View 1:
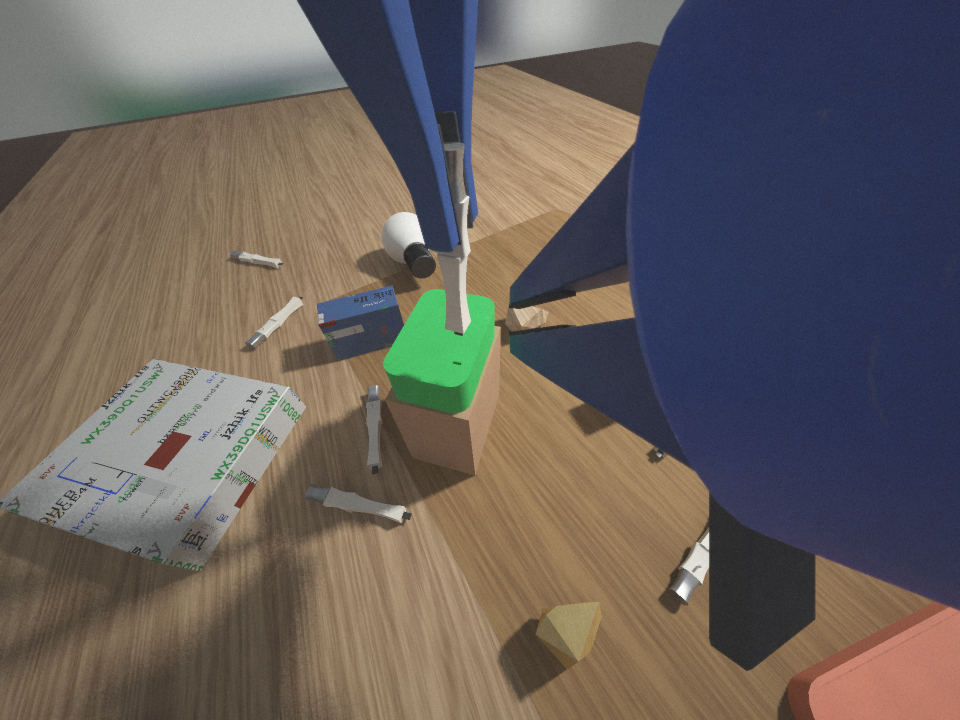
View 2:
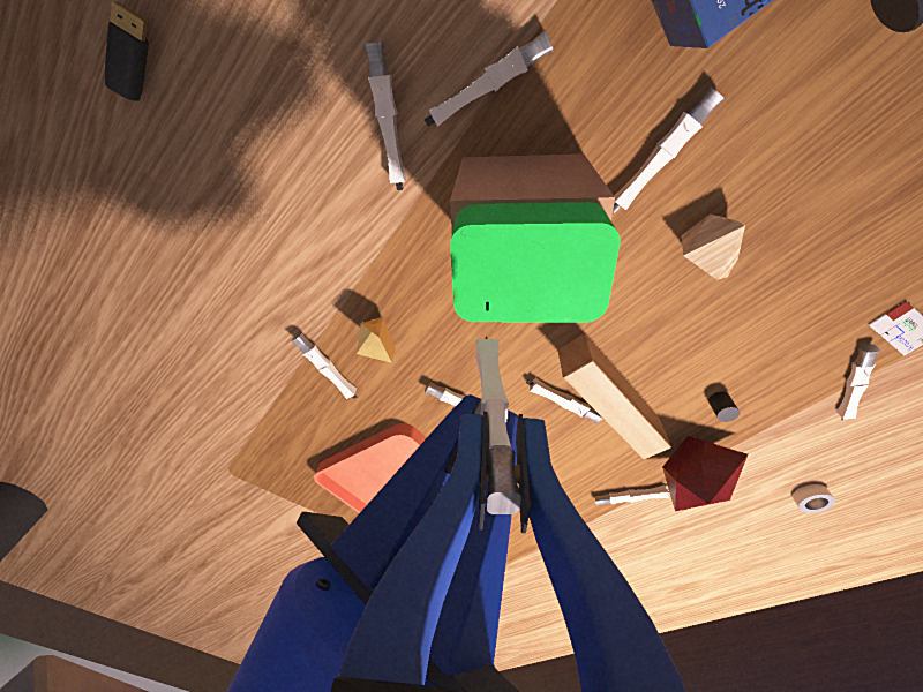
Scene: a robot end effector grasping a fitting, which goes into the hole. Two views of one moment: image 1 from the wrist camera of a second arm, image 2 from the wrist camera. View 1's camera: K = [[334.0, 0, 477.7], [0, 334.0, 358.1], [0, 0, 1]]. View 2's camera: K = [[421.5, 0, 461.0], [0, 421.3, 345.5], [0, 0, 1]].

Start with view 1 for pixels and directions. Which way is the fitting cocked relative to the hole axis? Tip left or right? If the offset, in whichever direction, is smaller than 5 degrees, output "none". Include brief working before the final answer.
Tip at (458, 334)
50 mm back along its center line: (450, 212)
If it were straight, that would be at (444, 219)
The difference has a component of 6.4 px right
At about 3.34 px/mm, that's 6.4 / 3.34 = 1.9 mm
Its back end leans asin(1.9 / 50) = 2° that way, so its tip points left
Answer: none
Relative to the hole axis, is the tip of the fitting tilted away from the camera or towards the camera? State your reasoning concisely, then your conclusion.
Tip at (458, 334)
50 mm back along its center line: (450, 212)
If it were straight, that would be at (444, 219)
The difference has a component of 6.6 px away from the camera
At about 1.69 px/mm, that's 6.6 / 1.69 = 3.9 mm
Its back end leans asin(3.9 / 50) = 4° that way, so its tip points towards the camera
Answer: Towards
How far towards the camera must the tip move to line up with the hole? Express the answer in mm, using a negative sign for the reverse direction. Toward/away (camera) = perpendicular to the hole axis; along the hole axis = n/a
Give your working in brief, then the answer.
View 1: tip at (458, 334), hole at (456, 363)
View 2: tip at (486, 340), hole at (487, 306)
Let g be the gap along the axis, d the offset away from view 1's camera, and s the offset to the right in view 1
s ≈ 2.4 mm
In view 1 it looks 11.5 mm out along the axis: 0.62 g + 0.78 d - 0.01 s = 11.5
In view 2 it looks 12.5 mm out along the axis: 0.51 g - 0.38 d + 0.77 s = 12.5
Solving: g = 20.0 mm, d = -1.1 mm
Answer: -1.1
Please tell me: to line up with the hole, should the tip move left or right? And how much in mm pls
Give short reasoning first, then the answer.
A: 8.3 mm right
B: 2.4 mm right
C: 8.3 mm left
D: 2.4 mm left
Tip at (458, 334), hole at (456, 363)
Gap along the axis ≈ 19.9 mm
Pushed straight in, it lands at (462, 364)
Its miss has a component of 5.2 px right
Scale that way ≈ 2.18 px/mm
Offset = 5.2 / 2.18 = 2.4 mm
Answer: D
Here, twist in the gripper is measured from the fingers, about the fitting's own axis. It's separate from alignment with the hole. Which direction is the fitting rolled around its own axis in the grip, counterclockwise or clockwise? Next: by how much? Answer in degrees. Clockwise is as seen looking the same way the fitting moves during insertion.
Can't tell exactly from this view: probably between 11 degrees clockwise and 18 degrees counterclockwise. A closer look or another angle would help.
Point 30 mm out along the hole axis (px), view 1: (450, 315)
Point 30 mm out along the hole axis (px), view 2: (485, 351)
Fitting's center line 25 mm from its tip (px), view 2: (491, 385)
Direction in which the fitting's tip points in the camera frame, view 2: [-0.02, -0.59, 0.80]
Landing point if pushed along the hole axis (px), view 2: (487, 311)
